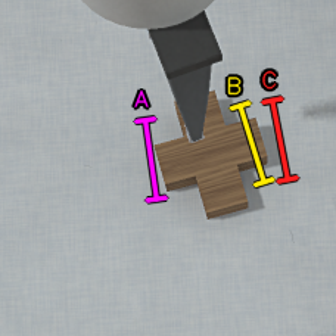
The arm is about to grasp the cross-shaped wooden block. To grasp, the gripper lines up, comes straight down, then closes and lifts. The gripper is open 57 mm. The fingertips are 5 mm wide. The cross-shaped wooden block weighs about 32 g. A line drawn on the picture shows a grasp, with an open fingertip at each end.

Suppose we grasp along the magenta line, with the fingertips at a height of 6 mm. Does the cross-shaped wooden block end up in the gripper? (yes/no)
no
